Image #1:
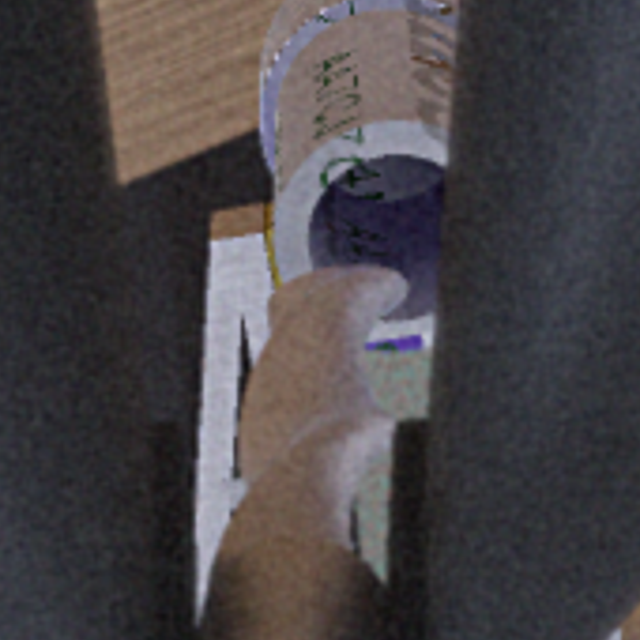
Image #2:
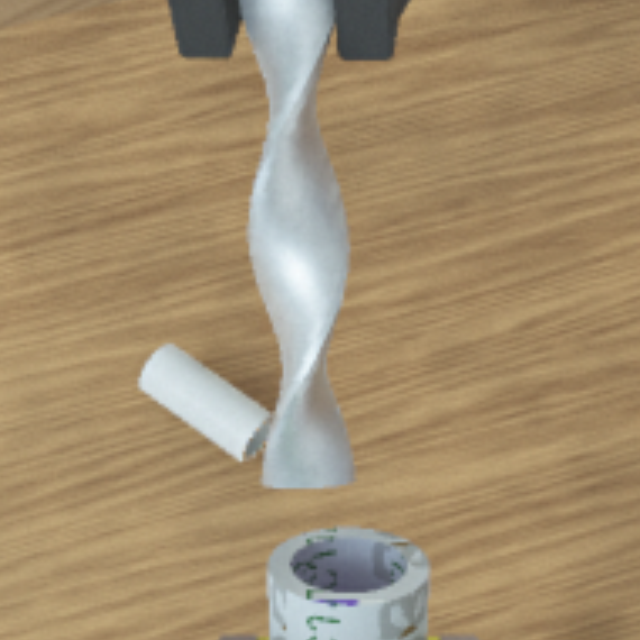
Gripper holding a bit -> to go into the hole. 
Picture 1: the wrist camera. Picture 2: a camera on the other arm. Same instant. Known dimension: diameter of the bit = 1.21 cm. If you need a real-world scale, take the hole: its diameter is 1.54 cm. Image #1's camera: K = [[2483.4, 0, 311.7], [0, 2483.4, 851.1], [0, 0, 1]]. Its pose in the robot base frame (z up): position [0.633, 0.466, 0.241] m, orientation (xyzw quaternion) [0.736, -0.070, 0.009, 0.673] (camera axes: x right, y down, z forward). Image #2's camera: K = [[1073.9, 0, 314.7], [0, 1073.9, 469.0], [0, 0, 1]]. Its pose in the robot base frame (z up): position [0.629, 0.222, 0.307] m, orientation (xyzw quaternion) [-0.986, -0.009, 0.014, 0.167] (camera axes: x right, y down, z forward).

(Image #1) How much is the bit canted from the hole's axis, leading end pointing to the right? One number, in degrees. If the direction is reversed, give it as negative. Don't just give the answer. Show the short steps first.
Leading end at [337, 297]
50 mm back along its center line: [305, 557]
If it were straight, that would be at [347, 621]
The difference has a component of 37.6 px to the left
At about 15.02 px/mm, that's 37.6 / 15.02 = 2.5 mm
Its back end leans asin(2.5 / 50) = 3° that way, so its leading end points to the right
So: +3

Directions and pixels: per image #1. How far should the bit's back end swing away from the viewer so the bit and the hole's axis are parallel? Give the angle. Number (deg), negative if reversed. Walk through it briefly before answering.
If it were straight, the bit would be seen about 25° from end-on
It's seen about 20° from end-on
Its back end leans 25 - 20 = 5° toward the viewer, so its leading end points away from the viewer
So: +5

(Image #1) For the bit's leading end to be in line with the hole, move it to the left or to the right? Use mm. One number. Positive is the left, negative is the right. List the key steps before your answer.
Leading end at [337, 297], hole at [396, 239]
Gap along the axis ≈ 11.4 mm
Pushed straight in, it lands at [335, 240]
Its miss has a component of 60.8 px to the left
Scale that way ≈ 11.55 px/mm
Offset = 60.8 / 11.55 = 5.3 mm
So: -5.3
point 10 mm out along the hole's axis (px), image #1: [400, 289]
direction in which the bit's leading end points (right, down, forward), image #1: [0.05, -0.53, 0.85]
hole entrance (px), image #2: [348, 563]
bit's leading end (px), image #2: [309, 481]
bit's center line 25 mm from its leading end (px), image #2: [300, 285]
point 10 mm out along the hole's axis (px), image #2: [349, 494]
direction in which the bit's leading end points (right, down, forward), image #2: [0.04, 0.95, 0.30]
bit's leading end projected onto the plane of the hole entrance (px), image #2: [309, 560]
